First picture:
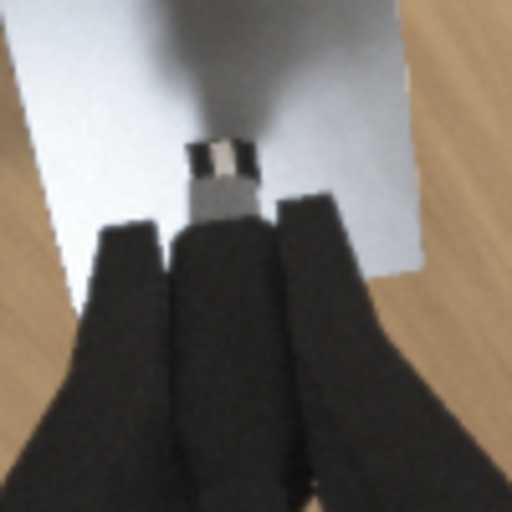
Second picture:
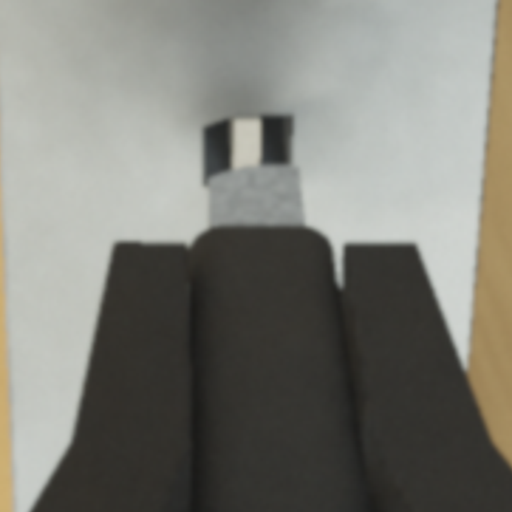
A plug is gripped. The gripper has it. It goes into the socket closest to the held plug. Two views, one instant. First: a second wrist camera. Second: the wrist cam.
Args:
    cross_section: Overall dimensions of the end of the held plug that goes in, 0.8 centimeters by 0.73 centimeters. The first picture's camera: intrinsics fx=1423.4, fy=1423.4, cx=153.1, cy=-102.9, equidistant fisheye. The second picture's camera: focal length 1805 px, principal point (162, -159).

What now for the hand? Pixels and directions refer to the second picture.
It's lined up and straight, so slide it straight in.
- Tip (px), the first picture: (225, 204)
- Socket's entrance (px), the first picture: (224, 169)
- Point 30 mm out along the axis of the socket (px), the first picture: (237, 344)
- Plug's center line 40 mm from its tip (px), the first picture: (243, 469)
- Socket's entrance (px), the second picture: (247, 156)
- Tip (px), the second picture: (252, 205)
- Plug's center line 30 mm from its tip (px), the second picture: (272, 465)
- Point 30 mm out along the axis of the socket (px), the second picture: (264, 390)
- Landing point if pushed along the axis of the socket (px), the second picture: (249, 158)
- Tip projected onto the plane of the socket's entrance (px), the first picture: (223, 168)
